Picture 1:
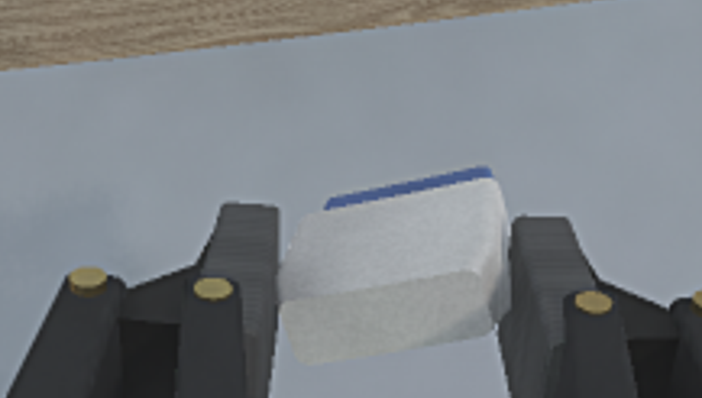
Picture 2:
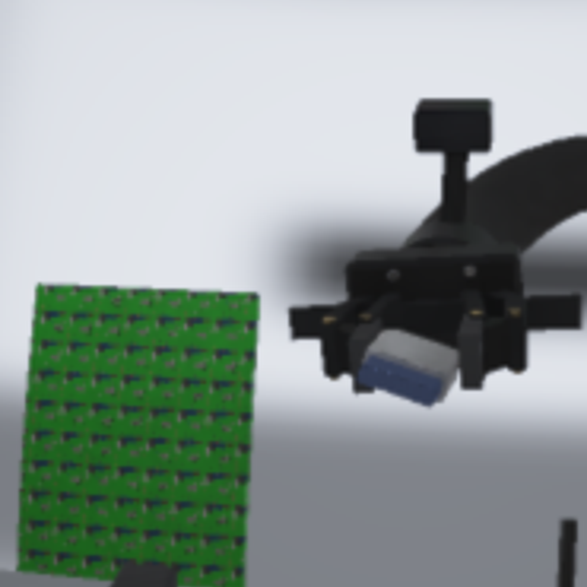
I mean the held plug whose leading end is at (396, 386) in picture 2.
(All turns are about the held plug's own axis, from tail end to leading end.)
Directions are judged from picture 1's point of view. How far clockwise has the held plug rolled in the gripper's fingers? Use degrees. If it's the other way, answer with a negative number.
-19
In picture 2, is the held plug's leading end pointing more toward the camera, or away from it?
Toward
